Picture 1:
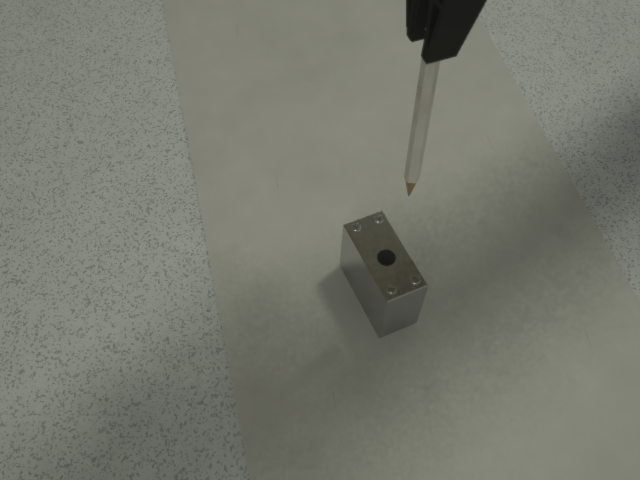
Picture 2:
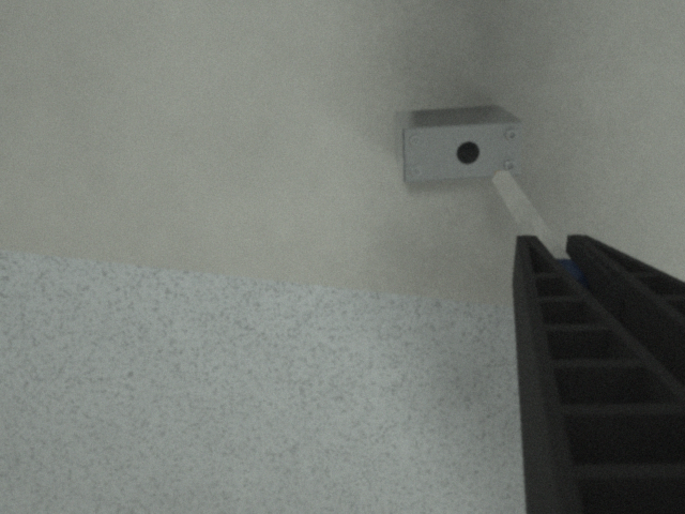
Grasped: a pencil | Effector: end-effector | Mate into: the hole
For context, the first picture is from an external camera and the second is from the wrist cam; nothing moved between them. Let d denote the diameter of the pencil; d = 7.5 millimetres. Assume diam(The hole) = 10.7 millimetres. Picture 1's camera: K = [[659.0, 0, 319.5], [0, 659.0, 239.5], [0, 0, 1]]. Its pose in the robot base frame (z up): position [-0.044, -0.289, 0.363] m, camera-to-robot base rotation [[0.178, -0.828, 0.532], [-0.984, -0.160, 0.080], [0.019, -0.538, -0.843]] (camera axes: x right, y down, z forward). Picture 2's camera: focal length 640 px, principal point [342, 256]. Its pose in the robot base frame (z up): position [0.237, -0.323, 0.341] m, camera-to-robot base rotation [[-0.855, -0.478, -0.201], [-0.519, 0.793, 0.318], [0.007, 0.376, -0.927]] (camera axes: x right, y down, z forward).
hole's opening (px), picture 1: [386, 257]
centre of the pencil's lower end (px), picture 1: [408, 195]
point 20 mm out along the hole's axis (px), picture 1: [390, 238]
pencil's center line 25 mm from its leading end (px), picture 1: [414, 160]
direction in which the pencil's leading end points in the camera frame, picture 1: [0.00, 0.59, 0.81]
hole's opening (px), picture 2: [468, 152]
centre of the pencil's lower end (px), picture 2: [496, 170]
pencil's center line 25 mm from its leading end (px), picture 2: [508, 188]
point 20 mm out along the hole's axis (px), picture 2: [476, 163]
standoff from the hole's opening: 55.4 mm
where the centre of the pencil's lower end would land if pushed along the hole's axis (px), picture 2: [468, 140]
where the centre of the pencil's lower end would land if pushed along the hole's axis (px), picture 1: [395, 254]

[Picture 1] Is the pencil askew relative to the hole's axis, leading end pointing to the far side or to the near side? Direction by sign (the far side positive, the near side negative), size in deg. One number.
-3

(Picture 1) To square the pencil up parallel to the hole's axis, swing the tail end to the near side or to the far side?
near side

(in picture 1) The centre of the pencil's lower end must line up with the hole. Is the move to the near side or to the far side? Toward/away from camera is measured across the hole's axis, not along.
near side

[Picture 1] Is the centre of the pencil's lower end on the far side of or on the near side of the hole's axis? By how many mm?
far side, 3.3 mm

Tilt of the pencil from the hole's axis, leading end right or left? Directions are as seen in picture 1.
right

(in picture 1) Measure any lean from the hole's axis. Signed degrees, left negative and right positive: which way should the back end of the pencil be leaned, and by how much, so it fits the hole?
+2°

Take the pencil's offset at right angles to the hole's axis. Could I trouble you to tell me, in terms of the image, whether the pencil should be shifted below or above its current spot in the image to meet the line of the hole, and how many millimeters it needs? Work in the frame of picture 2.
Below, 5.8 mm

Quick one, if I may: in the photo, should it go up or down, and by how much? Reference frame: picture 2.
Down, 5.8 mm

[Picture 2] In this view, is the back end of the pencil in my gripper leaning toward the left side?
Yes

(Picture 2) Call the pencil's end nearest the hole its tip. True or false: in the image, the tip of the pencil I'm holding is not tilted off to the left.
True
